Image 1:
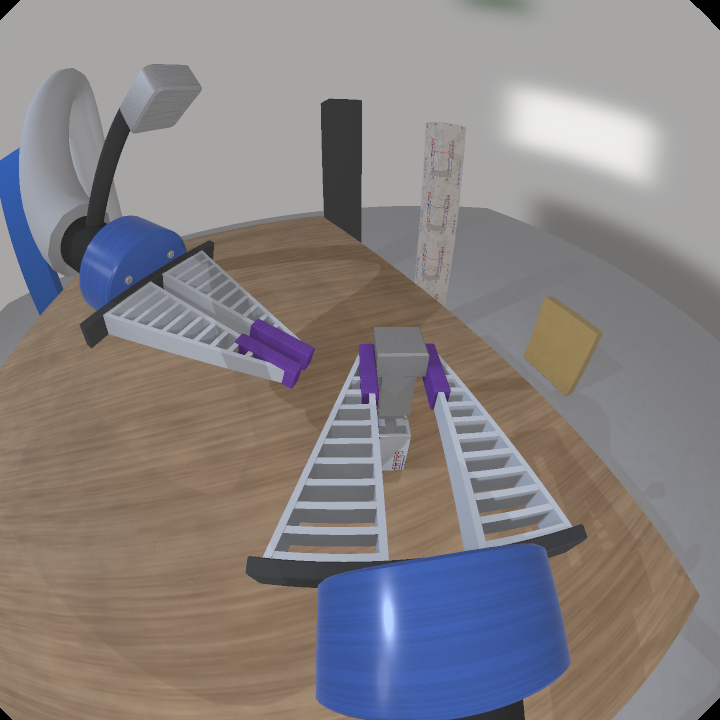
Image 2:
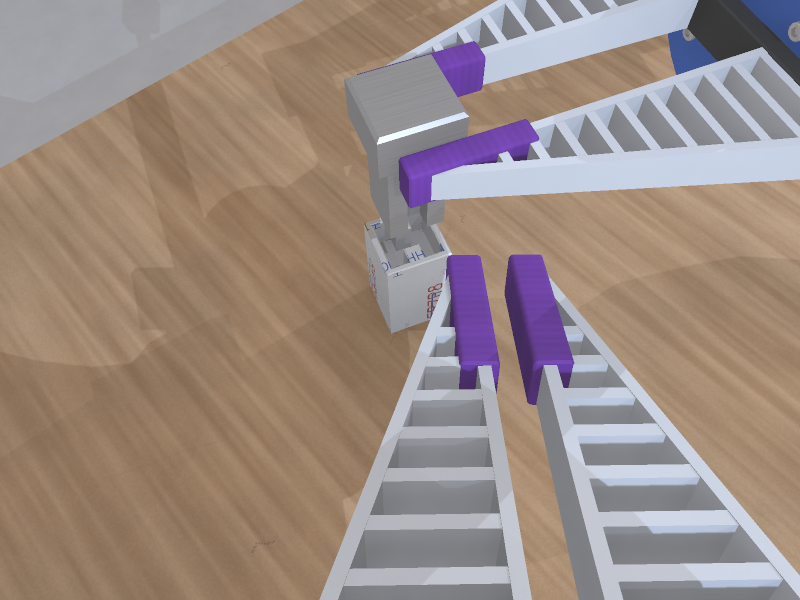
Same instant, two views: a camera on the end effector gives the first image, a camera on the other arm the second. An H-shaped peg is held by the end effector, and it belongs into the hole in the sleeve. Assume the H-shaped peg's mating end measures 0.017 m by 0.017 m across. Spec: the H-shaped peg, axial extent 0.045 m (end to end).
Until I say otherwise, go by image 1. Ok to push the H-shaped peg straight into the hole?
Yes. It's lined up and straight, so slide it straight in.
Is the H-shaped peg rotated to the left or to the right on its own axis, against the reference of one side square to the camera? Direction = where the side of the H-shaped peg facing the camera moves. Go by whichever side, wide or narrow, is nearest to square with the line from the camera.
right
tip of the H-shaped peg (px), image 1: (392, 404)
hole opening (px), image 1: (390, 421)
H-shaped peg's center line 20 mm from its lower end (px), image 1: (396, 378)
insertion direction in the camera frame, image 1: [0.00, 0.77, 0.64]
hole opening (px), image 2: (407, 237)
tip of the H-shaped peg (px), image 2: (406, 208)
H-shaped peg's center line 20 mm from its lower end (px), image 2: (406, 164)
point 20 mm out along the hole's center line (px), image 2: (406, 198)
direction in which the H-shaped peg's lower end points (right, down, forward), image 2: [0.02, 0.50, 0.87]
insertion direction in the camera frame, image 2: [0.02, 0.50, 0.87]
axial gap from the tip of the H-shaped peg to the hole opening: 15 mm
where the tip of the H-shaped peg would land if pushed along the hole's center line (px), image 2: (407, 237)
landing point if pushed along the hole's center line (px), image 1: (390, 421)
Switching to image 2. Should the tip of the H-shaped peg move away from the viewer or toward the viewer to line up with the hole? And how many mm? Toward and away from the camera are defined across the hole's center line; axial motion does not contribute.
0 mm
